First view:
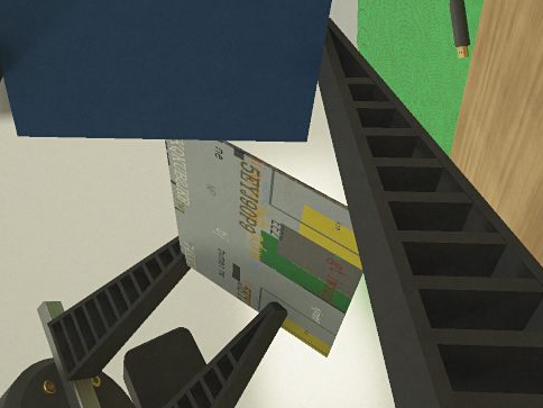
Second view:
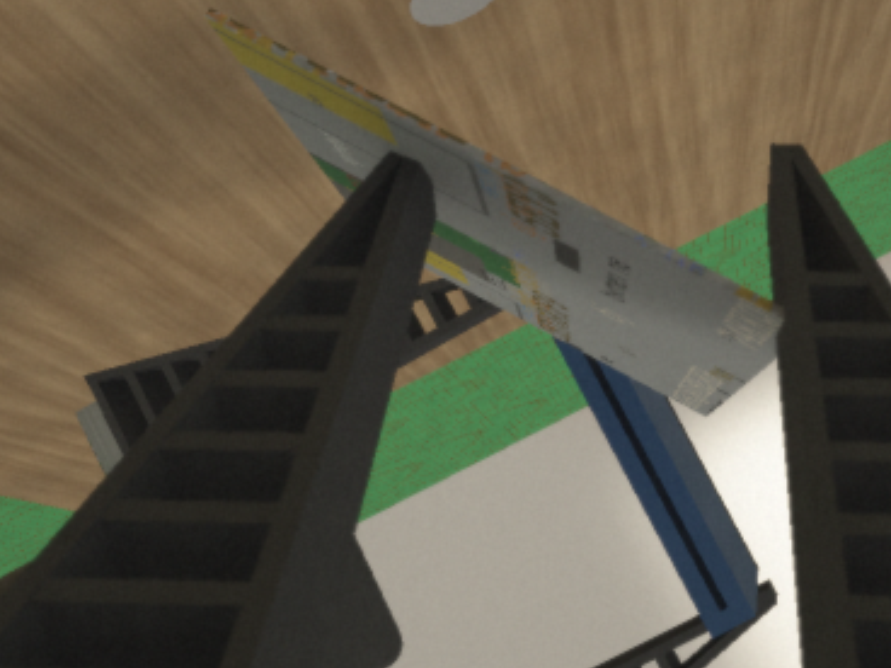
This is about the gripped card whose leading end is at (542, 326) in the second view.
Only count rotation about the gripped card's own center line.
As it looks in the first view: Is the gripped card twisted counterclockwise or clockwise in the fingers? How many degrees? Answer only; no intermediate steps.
27 deg counterclockwise
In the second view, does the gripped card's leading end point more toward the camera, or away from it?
away
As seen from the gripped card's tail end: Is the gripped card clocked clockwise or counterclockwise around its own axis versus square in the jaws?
clockwise
